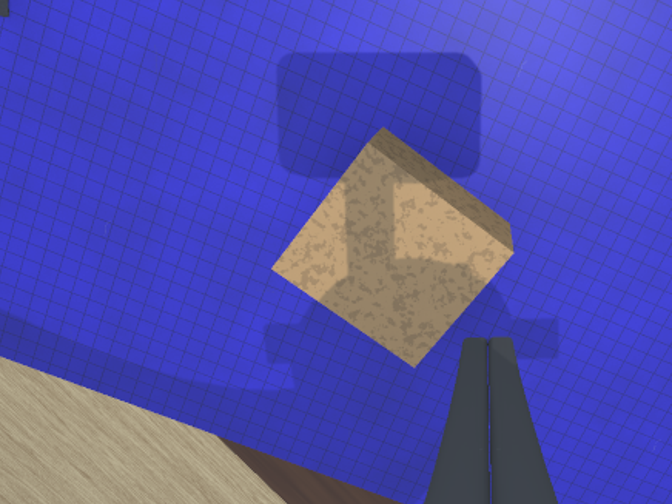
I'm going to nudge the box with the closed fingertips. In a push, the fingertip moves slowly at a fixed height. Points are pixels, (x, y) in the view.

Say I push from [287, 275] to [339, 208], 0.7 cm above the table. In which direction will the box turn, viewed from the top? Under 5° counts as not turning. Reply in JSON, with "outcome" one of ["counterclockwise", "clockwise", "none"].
{"outcome": "clockwise"}

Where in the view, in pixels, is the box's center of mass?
[398, 244]

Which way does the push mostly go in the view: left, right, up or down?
up
